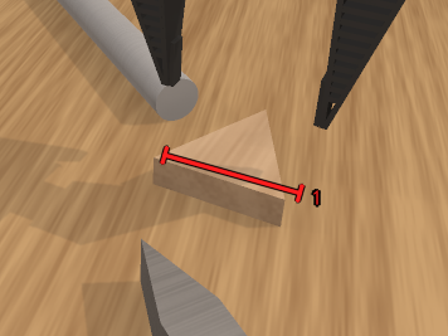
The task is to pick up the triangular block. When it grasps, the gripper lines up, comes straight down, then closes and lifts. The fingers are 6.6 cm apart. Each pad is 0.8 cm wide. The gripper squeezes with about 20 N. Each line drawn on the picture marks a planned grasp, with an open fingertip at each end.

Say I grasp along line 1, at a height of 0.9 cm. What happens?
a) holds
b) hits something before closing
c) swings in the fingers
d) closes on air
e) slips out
a
